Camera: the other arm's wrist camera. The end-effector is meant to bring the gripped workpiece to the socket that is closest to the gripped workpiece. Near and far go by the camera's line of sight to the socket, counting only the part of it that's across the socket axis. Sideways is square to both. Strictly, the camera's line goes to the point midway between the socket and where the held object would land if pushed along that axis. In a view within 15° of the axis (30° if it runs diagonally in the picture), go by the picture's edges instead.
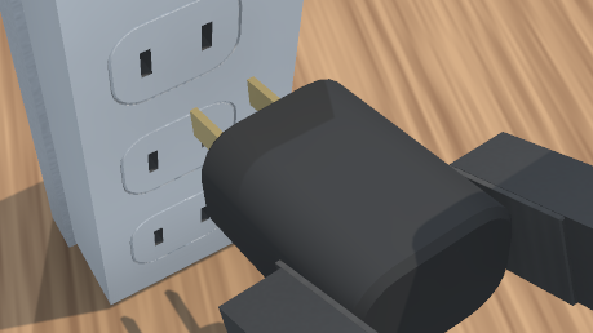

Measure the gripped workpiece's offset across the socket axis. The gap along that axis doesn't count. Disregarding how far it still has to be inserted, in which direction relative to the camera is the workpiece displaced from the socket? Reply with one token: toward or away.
away

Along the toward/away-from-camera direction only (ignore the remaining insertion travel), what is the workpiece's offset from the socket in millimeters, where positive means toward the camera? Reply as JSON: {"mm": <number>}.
{"mm": -10.5}

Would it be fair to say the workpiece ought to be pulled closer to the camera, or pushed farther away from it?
pulled

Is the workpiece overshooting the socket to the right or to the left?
right

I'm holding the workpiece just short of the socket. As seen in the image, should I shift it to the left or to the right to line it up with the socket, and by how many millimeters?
To the left, 0.7 mm

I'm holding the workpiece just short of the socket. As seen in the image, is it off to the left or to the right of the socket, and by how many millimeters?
To the right, 0.7 mm

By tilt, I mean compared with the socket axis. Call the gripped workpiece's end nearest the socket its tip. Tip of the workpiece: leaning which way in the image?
Left

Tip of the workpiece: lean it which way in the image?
Right

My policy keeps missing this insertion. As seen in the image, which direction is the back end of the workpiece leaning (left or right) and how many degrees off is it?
Right, 8 degrees

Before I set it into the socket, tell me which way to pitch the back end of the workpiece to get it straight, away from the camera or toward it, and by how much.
Away from the camera by 10°

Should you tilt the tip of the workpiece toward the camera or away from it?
toward

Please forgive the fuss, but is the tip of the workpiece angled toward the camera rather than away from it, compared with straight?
No
